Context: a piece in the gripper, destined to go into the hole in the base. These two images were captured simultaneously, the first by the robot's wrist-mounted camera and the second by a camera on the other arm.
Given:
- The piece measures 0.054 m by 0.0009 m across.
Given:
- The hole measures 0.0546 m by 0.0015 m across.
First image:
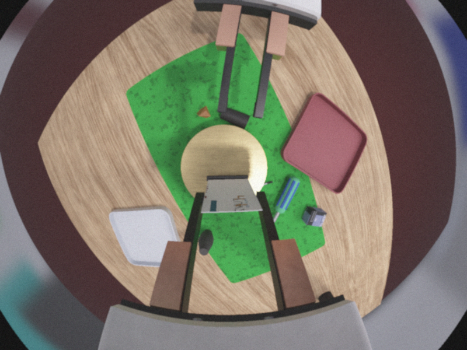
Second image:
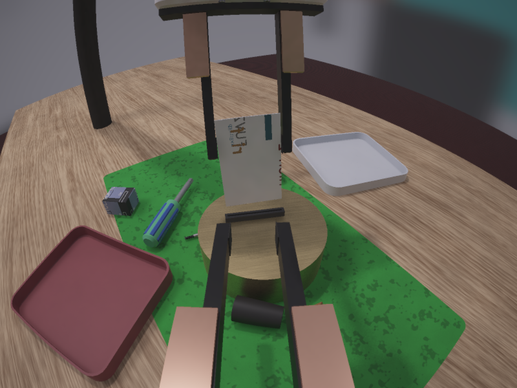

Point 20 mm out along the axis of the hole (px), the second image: (254, 197)
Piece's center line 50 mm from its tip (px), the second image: (250, 155)
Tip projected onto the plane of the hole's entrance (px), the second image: (254, 214)
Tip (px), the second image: (254, 202)

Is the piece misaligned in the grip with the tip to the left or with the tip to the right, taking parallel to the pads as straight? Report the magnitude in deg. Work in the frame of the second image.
Right, 3°
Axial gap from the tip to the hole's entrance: 15.6 mm
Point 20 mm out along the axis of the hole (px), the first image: (227, 182)
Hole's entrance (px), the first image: (227, 178)
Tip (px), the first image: (228, 179)
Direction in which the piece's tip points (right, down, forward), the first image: [-0.07, -0.30, 0.95]
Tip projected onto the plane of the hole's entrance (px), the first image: (228, 176)

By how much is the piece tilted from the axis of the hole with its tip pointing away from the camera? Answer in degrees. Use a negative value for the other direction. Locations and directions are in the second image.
-4

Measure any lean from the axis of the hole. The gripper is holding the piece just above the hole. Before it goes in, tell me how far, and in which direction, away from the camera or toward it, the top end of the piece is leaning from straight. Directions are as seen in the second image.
4 degrees, away from the camera
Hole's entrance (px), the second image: (255, 212)
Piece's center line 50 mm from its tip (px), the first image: (230, 194)

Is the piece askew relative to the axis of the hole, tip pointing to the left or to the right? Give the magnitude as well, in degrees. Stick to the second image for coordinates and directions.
Right, 3°

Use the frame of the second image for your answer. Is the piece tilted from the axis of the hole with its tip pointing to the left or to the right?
Right

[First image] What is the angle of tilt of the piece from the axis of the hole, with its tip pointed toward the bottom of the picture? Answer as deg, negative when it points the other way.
-4
